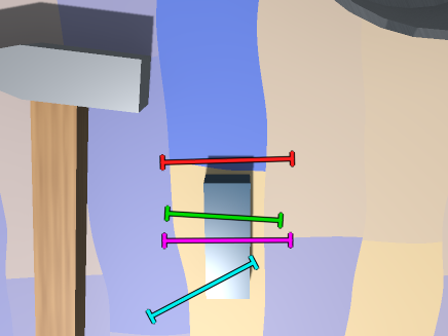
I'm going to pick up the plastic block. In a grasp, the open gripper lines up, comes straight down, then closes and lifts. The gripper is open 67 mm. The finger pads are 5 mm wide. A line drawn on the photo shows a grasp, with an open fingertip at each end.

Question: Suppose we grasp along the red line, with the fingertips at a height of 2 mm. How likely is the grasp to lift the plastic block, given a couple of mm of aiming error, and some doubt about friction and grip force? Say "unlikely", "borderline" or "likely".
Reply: unlikely
